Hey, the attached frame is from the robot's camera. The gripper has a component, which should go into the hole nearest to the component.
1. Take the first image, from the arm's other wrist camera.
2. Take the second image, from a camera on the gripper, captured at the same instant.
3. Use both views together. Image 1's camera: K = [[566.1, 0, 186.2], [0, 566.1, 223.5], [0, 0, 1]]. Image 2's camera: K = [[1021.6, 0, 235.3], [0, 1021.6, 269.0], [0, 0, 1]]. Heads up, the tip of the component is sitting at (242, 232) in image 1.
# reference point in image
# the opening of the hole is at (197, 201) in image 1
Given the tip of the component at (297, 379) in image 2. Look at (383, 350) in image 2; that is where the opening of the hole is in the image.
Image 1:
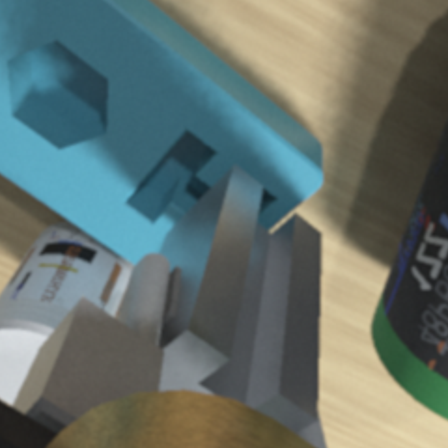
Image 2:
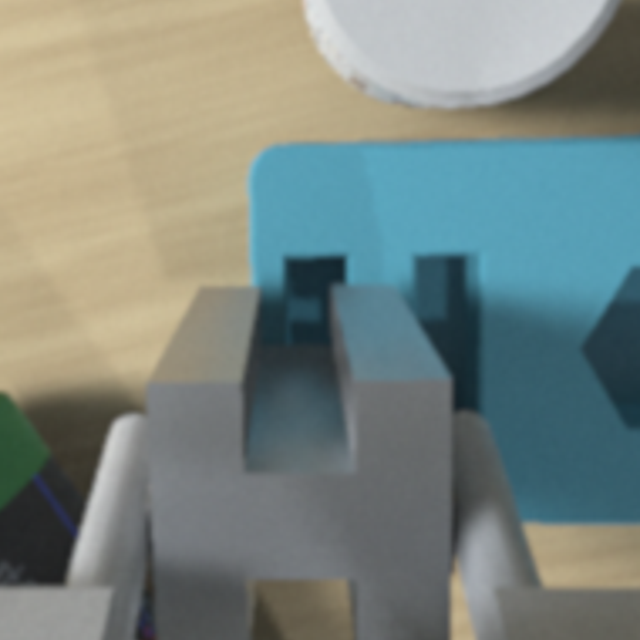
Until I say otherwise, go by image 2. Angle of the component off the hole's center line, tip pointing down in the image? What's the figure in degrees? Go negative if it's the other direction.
0
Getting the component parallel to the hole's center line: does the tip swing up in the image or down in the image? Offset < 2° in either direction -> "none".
none
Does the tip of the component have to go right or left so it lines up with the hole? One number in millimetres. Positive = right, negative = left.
15.0
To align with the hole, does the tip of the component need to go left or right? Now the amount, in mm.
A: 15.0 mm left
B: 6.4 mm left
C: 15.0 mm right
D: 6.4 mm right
C
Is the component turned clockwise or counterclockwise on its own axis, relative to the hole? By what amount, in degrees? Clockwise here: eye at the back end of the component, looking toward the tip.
0°
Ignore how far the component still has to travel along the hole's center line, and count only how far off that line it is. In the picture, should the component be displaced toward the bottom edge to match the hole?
No
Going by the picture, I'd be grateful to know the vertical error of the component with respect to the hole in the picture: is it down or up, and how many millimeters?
Down, 4.3 mm
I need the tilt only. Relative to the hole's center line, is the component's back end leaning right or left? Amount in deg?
right, 1°
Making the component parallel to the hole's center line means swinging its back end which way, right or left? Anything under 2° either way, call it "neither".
neither
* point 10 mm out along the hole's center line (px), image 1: (192, 220)
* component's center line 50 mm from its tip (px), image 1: (214, 358)
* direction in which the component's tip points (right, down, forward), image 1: [0.20, -0.56, 0.80]
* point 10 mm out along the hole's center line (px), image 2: (387, 364)
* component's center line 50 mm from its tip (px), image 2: (299, 480)
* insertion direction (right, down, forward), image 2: [0.08, -0.15, 0.99]
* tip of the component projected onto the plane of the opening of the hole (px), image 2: (298, 372)
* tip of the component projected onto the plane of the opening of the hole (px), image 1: (243, 222)
